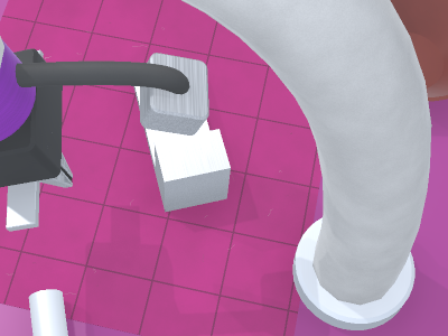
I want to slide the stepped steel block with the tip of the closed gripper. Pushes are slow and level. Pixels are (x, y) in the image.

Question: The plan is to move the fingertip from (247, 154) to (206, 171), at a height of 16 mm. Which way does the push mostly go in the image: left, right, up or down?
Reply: left

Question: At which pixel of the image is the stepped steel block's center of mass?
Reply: (185, 152)

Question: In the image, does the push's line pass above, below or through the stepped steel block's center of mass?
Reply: Below it

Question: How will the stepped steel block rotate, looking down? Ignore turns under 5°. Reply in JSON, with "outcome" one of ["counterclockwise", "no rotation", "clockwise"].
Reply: {"outcome": "clockwise"}
